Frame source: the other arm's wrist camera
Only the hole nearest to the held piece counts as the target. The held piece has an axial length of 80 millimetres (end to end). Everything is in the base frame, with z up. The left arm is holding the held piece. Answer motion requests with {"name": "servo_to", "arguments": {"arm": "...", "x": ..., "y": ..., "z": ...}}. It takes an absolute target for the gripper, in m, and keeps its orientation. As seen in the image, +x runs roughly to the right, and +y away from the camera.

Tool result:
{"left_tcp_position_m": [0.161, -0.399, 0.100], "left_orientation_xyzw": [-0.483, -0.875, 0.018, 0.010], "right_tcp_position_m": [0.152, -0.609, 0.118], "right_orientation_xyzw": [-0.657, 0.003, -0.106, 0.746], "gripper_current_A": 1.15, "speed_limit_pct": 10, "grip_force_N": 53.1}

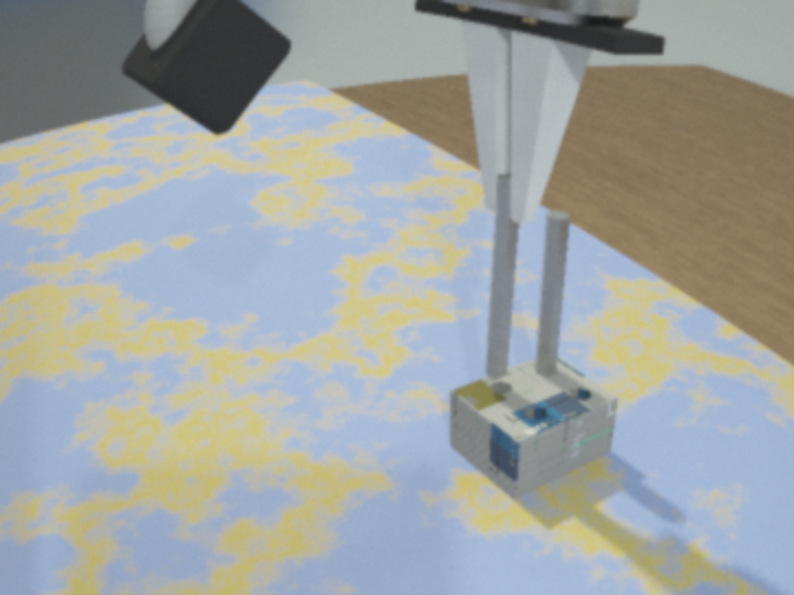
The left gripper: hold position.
{"name": "servo_to", "arguments": {"arm": "left", "x": 0.161, "y": -0.399, "z": 0.100}}
